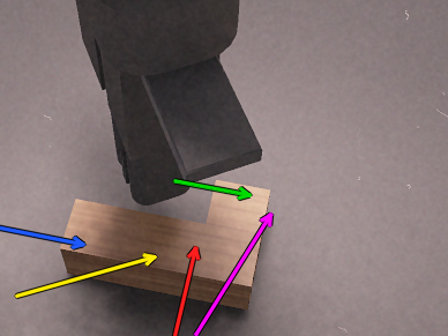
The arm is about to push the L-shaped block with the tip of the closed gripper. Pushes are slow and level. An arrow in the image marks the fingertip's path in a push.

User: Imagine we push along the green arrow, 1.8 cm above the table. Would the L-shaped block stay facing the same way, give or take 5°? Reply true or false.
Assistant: false
